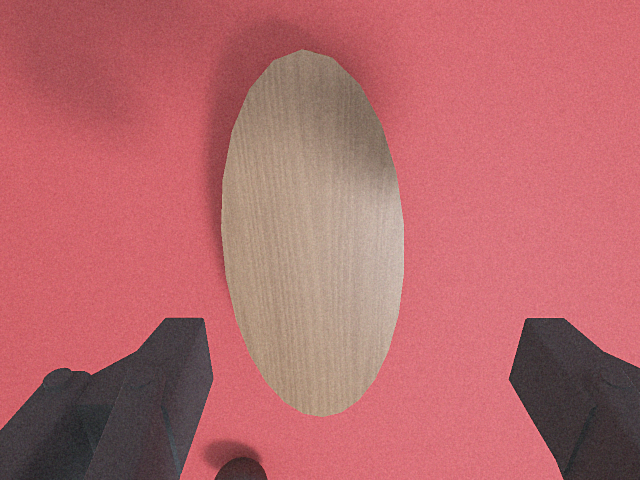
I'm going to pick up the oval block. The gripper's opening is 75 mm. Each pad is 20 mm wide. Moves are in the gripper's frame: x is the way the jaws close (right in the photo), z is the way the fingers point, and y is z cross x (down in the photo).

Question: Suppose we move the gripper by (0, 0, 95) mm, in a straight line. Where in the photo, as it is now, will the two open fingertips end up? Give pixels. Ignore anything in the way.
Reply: (262, 209) and (424, 208)

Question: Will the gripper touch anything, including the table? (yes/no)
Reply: yes

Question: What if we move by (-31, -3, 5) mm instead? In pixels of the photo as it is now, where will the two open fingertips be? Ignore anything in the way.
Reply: (92, 328) and (387, 328)

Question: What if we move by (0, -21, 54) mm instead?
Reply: (242, 196) and (459, 195)
